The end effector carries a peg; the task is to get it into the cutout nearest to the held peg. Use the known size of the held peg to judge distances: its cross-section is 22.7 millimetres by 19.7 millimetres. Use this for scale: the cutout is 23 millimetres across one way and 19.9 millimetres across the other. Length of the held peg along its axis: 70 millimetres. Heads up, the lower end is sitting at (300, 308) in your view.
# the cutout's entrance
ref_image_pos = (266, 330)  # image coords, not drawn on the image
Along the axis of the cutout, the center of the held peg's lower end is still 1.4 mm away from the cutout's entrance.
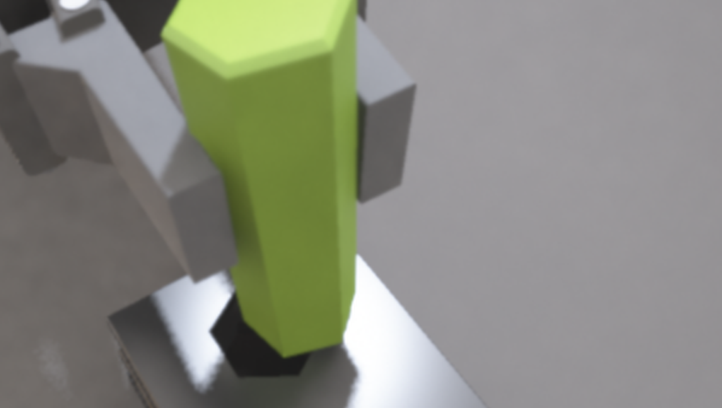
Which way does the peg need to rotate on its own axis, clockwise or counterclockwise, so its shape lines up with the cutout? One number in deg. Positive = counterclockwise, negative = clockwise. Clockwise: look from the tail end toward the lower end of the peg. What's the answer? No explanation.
-10
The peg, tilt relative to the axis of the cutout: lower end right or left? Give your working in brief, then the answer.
Lower end at (300, 308)
50 mm back along its center line: (275, 129)
If it were straight, that would be at (324, 129)
The difference has a component of 48.6 px left
At about 7.42 px/mm, that's 48.6 / 7.42 = 6.5 mm
Its tail end leans asin(6.5 / 50) = 7° that way, so its lower end points right
Answer: right
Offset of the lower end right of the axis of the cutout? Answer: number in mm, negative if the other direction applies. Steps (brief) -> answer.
Lower end at (300, 308), cutout at (266, 330)
Gap along the axis ≈ 1.4 mm
Pushed straight in, it lands at (300, 311)
Its miss has a component of 32.5 px right
Scale that way ≈ 5.08 px/mm
Offset = 32.5 / 5.08 = 6.4 mm
Answer: 6.4
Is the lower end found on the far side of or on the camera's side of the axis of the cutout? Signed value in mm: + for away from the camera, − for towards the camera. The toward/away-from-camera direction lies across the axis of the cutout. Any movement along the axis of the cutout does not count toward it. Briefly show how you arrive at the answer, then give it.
Lower end at (300, 308), cutout at (266, 330)
Gap along the axis ≈ 1.4 mm
Pushed straight in, it lands at (300, 311)
Its miss has a component of 21.2 px away from the camera
Scale that way ≈ 4.47 px/mm
Offset = 21.2 / 4.47 = 4.7 mm
Answer: 4.7
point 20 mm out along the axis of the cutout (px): (268, 276)
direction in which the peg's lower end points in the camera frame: [0.16, 0.52, 0.84]
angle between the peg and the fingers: 89°
